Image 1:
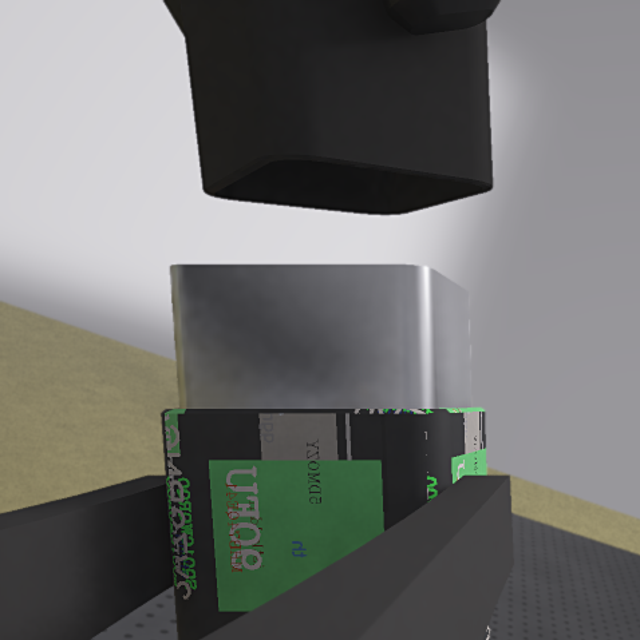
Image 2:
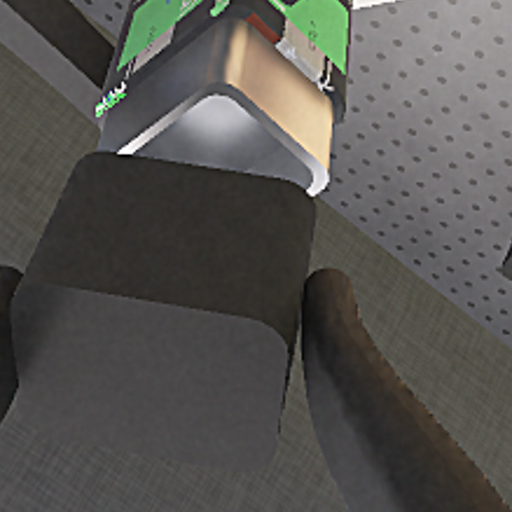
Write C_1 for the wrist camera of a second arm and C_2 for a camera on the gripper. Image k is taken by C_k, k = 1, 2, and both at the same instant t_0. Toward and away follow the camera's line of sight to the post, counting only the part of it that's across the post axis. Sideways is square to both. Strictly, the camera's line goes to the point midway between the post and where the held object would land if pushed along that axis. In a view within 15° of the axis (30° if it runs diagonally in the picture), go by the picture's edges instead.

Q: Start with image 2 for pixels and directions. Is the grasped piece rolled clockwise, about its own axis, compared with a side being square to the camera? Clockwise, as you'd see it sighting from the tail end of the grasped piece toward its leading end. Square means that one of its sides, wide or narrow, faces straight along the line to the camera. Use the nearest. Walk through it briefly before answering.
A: Across its leading end, its midline runs from (74, 223) to (309, 262)
Square to the camera, that would run from (75, 205) to (305, 279)
So it's rolled about 11° anticlockwise
Final answer: no

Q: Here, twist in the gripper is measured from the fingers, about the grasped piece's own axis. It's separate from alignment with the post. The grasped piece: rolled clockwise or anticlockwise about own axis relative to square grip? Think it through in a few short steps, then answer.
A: Across its leading end, its midline runs from (74, 223) to (309, 262)
Square in the fingers, that would run from (74, 229) to (310, 256)
So it's rolled about 4° clockwise
Final answer: clockwise

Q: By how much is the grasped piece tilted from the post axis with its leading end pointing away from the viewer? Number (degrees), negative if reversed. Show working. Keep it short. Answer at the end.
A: If it were straight, the grasped piece would be seen about 44° from end-on
It's seen about 41° from end-on
Its tail end leans 44 - 41 = 3° toward the viewer, so its leading end points away from the viewer
Final answer: 3

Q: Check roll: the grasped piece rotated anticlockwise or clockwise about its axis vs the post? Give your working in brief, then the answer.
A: Across its leading end, its midline runs from (74, 223) to (309, 262)
Matched to the post, that would run from (112, 295) to (278, 183)
So it's rolled about 48° clockwise
Final answer: clockwise

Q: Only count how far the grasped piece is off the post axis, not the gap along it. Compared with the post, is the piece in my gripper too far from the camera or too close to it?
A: It's too far from the camera.

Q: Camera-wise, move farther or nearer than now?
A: Nearer
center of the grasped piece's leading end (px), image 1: (346, 192)
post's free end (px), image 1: (334, 281)
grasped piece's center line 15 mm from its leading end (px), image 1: (337, 84)
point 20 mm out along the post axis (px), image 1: (328, 144)
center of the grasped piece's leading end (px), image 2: (190, 242)
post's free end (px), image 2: (205, 181)
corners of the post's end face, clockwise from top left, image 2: (76, 183), (221, 73), (338, 179), (191, 274)
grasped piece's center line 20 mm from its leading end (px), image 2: (164, 323)
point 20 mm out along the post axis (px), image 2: (190, 261)
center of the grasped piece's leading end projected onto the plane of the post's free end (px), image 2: (200, 190)
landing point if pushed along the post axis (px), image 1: (350, 282)

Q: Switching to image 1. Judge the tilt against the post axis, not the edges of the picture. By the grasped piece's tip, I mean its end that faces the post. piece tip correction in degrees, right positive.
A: -2
